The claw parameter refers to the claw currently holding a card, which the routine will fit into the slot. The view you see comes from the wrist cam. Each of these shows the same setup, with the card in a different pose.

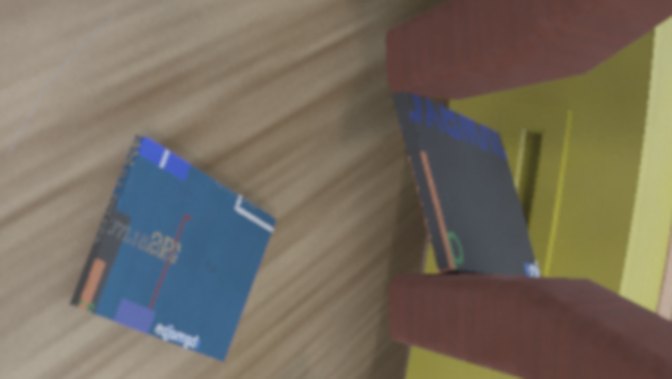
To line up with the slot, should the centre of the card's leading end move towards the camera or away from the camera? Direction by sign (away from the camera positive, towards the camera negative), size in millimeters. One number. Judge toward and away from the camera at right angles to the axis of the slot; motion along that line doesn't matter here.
-0.1

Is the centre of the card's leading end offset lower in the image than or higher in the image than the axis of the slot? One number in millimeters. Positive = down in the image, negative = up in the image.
-0.1

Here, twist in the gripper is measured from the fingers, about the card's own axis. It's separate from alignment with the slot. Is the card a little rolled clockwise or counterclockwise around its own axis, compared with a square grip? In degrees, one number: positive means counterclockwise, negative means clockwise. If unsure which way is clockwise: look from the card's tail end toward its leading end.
+18
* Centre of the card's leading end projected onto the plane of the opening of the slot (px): [521, 207]
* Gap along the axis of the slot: 2.7 mm

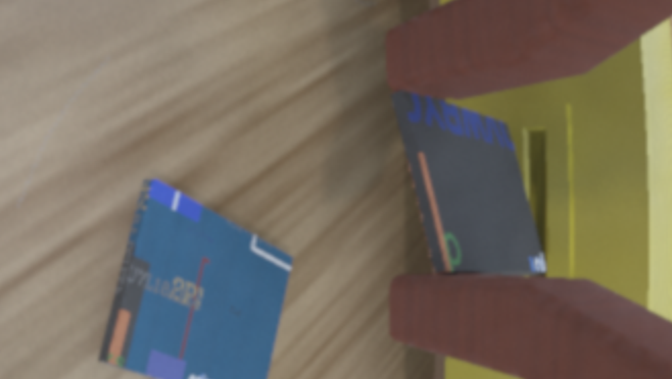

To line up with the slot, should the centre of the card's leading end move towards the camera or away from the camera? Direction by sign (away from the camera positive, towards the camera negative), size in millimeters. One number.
-1.8

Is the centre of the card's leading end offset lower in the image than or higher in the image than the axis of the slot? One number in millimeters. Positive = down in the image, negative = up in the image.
-1.4

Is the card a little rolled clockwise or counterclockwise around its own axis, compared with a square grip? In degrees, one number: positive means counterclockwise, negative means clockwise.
+16
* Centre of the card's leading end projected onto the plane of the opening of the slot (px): [526, 198]
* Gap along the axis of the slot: 2.2 mm

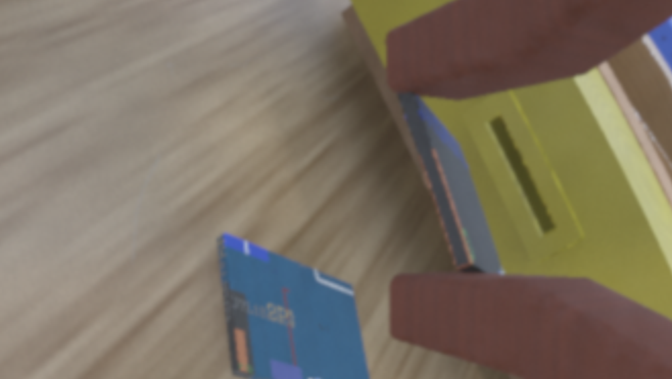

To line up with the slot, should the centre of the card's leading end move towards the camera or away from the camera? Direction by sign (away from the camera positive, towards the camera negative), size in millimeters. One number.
+5.2

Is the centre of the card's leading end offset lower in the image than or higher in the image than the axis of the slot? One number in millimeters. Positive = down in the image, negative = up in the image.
+8.3

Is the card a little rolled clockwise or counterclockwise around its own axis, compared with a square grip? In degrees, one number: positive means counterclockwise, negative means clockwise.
+20
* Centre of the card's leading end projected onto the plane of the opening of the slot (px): [539, 220]
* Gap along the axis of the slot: 29.0 mm

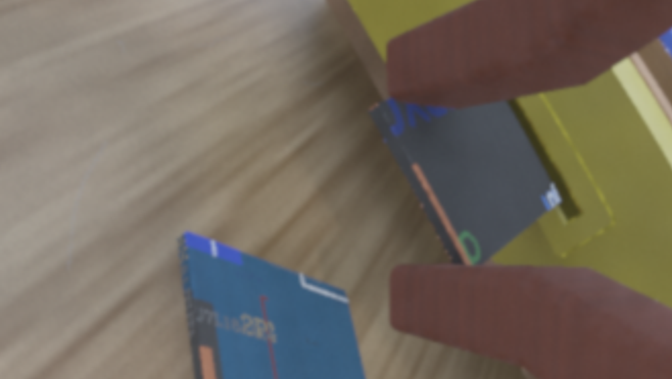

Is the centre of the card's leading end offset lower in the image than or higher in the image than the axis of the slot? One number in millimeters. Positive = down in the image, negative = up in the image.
-2.0

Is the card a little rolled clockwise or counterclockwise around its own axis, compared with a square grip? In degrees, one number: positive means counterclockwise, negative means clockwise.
+23
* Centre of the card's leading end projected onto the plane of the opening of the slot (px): [538, 140]
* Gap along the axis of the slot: 9.0 mm

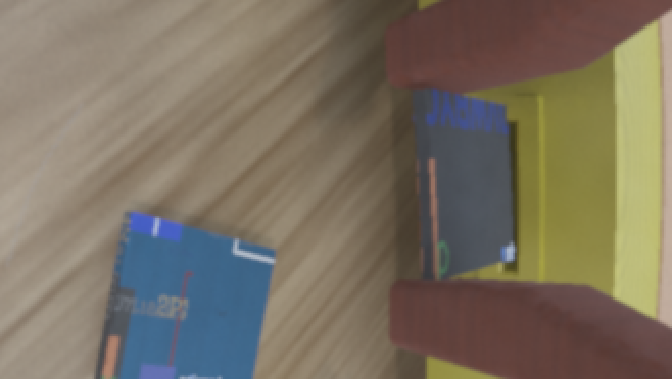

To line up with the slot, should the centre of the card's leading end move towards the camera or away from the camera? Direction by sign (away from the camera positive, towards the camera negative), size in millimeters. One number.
+2.0

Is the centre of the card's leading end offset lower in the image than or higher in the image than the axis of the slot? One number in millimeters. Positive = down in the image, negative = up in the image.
-2.5

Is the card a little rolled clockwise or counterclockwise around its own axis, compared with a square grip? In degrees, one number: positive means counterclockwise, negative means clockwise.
+1
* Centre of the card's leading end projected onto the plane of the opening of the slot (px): [515, 179]
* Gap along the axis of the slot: 4.2 mm

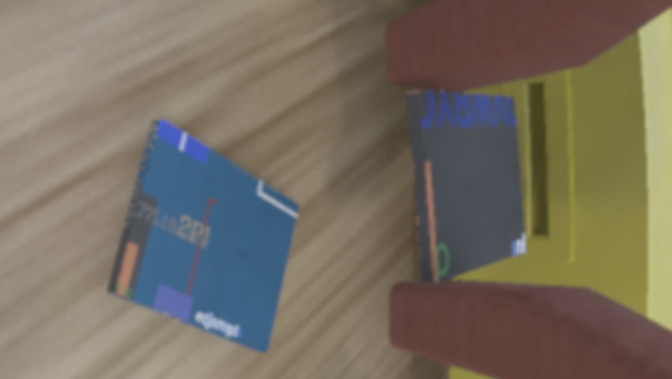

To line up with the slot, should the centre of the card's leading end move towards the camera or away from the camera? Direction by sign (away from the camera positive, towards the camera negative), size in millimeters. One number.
-1.2

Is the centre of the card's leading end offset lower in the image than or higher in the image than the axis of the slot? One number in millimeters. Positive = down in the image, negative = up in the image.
+3.2

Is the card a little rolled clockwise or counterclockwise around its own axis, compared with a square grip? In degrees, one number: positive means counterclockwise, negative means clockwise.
+1
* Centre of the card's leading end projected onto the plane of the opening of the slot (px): [526, 176]
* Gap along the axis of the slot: 4.9 mm
